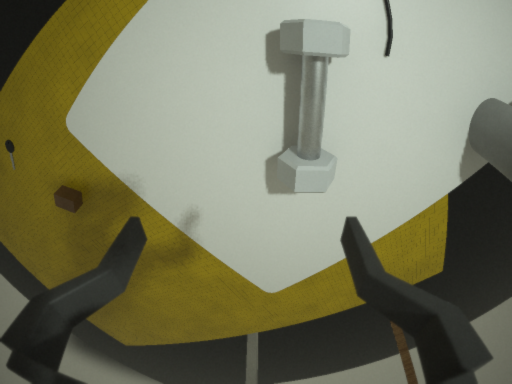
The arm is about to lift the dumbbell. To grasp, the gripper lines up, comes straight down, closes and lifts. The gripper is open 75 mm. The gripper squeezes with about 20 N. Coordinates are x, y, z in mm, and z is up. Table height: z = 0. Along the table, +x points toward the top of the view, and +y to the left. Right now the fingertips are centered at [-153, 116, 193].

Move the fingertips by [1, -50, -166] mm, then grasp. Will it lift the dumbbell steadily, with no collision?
Yes

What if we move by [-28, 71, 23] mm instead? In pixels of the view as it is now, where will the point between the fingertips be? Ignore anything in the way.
[80, 303]

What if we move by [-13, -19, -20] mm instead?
[285, 222]
